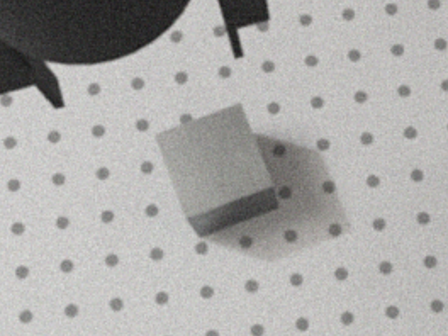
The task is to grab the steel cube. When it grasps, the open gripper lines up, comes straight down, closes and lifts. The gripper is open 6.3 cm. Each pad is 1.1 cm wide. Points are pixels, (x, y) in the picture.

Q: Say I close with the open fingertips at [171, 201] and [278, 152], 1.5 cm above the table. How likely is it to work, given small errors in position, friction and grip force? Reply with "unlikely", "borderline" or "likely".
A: likely
